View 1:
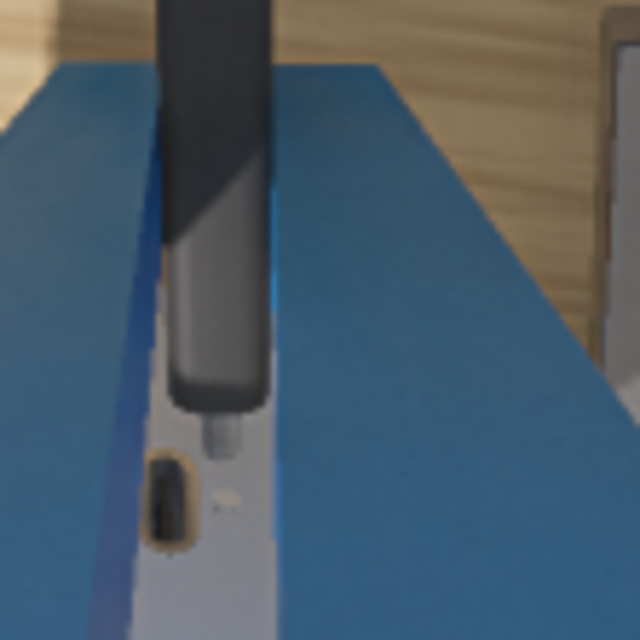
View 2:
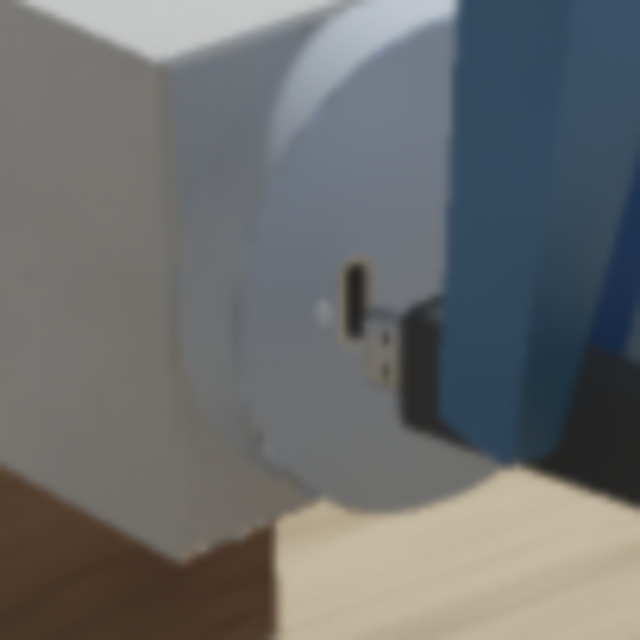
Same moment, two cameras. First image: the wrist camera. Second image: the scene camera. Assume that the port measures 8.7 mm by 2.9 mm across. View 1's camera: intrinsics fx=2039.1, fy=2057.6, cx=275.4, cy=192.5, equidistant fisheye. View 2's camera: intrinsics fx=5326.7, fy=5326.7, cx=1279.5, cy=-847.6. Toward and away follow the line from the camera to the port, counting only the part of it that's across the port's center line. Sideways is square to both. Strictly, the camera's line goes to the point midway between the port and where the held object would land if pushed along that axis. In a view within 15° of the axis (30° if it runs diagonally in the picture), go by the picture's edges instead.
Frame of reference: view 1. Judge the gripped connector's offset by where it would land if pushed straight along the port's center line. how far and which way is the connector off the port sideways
3.1 mm right
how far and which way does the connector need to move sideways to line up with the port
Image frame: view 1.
3.1 mm left
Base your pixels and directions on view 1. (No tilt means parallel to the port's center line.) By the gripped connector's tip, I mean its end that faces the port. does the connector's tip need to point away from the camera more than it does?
no
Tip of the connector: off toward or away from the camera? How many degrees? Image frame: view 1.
Away, 2°
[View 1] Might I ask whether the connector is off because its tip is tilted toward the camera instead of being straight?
No
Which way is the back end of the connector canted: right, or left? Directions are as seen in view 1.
It's canted left.
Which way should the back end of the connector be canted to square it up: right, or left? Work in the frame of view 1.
It should be canted right.
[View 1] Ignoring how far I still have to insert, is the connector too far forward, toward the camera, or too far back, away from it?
It's too far back.
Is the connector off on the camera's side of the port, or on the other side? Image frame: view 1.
the other side
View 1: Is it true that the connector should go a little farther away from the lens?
No
